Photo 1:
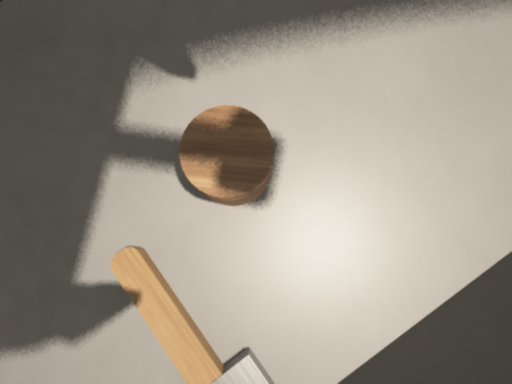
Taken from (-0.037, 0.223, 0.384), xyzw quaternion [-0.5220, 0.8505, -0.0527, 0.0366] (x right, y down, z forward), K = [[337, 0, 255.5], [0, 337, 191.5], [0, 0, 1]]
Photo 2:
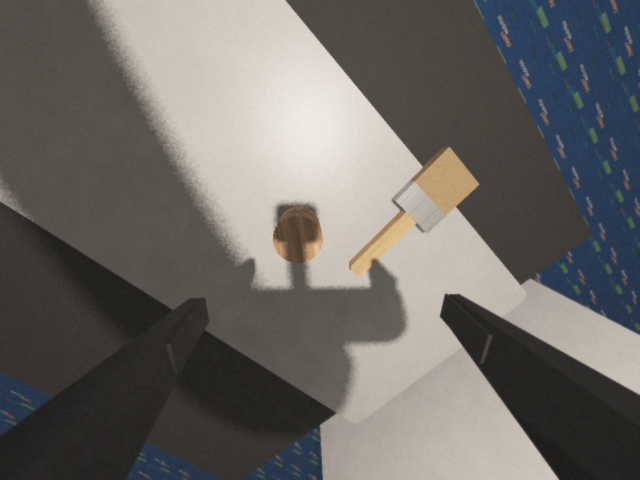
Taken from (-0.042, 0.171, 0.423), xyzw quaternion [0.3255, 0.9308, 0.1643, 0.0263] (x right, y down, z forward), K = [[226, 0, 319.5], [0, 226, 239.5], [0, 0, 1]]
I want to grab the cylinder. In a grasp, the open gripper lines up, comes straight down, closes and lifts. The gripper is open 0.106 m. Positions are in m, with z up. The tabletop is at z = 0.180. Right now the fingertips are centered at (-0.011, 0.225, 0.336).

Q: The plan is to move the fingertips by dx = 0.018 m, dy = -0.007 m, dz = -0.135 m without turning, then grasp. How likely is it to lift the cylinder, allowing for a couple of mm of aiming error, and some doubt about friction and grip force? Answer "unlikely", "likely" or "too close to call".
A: likely

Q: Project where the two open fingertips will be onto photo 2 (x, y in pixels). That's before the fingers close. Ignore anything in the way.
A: (244, 232) and (348, 232)

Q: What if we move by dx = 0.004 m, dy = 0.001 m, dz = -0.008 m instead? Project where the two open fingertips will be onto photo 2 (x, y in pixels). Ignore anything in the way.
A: (209, 305) and (425, 301)

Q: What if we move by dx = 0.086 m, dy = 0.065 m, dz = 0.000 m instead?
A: (187, 463) and (367, 452)

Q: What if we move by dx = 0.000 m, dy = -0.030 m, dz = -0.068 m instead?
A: (215, 220) and (368, 221)

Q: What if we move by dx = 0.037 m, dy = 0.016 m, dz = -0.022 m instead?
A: (199, 338) and (380, 333)

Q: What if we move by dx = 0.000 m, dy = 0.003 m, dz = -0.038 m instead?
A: (237, 274) and (409, 272)

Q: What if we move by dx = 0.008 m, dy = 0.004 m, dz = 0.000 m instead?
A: (202, 325) and (431, 319)

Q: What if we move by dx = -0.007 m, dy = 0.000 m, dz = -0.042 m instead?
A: (244, 261) and (414, 259)
